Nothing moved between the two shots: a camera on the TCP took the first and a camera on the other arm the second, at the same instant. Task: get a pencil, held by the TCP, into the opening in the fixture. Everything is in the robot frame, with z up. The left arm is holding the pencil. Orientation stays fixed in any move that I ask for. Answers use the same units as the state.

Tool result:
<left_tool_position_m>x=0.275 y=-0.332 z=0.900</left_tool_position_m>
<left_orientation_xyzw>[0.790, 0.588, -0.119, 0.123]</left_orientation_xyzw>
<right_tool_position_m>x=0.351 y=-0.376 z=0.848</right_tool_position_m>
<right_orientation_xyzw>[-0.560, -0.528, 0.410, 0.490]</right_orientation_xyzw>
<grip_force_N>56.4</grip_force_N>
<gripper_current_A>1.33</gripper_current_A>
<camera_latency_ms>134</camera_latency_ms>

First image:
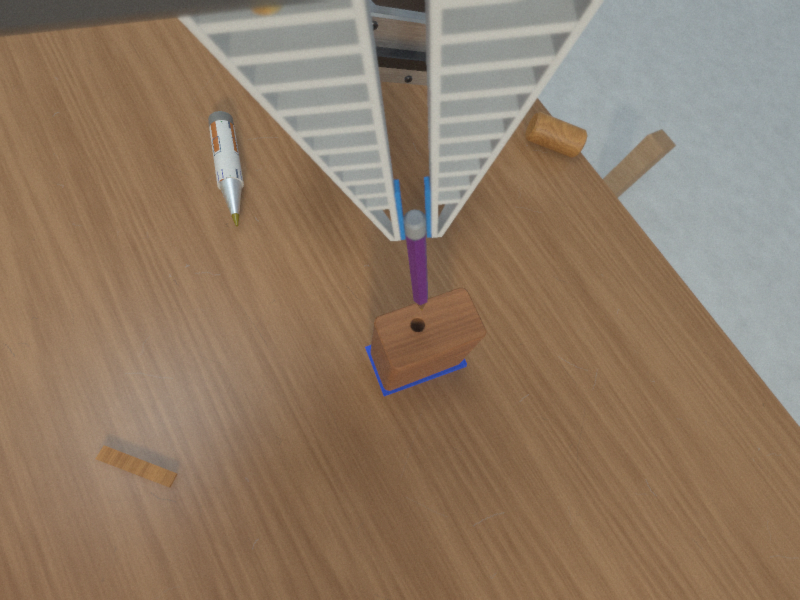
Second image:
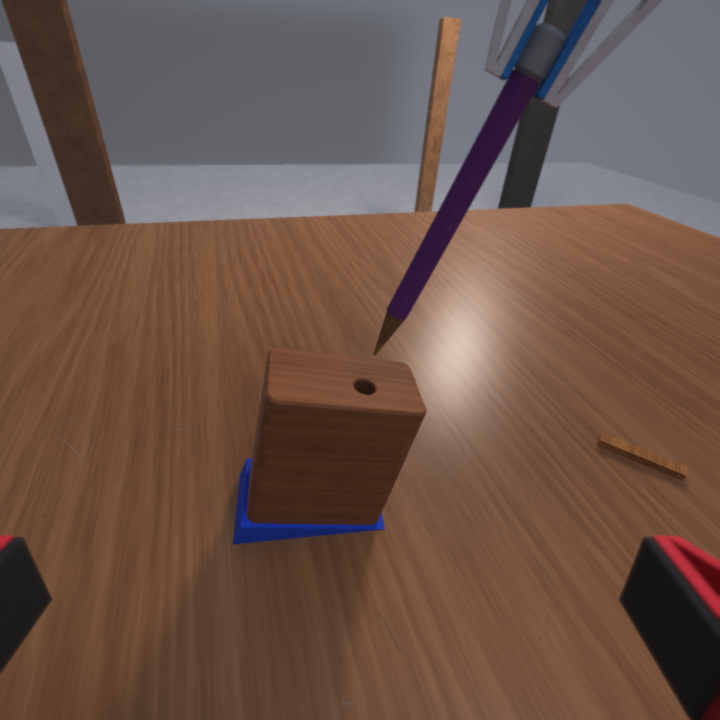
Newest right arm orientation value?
[-0.560, -0.528, 0.410, 0.490]
